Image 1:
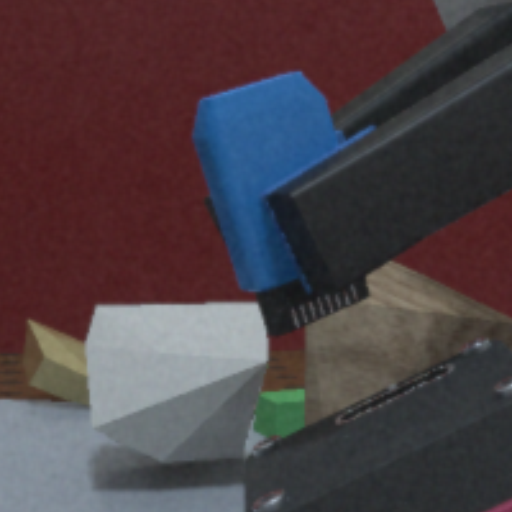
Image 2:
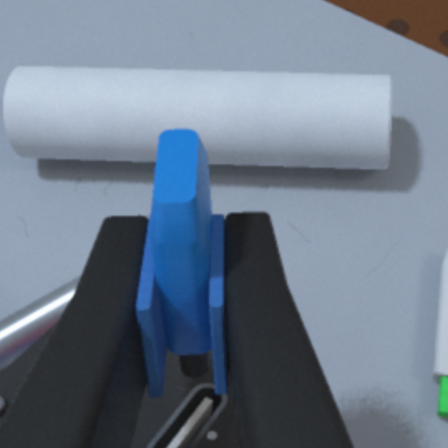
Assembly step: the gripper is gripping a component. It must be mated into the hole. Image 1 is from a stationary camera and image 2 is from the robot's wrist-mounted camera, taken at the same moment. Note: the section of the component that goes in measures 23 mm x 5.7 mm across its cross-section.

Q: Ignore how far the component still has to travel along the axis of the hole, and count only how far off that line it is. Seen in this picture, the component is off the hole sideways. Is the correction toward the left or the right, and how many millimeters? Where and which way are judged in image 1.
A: Toward the right, 6.5 mm
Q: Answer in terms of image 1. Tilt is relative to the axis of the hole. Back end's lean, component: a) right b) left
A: a
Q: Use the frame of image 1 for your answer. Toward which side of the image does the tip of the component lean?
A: Left
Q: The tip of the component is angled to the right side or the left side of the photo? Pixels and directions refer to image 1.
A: It is angled to the left side.
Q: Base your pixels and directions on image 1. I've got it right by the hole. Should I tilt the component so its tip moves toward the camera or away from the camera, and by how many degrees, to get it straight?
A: Tip toward the camera, 4°
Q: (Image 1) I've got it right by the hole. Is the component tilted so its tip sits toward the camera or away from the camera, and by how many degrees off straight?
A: Tip away from the camera, 4°
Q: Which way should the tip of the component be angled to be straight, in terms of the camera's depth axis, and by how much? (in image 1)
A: Toward the camera, 4°
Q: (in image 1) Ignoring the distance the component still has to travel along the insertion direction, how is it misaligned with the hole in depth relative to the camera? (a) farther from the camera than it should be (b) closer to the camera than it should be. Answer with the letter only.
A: b
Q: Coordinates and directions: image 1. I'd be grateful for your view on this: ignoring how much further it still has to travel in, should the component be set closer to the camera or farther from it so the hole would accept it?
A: farther
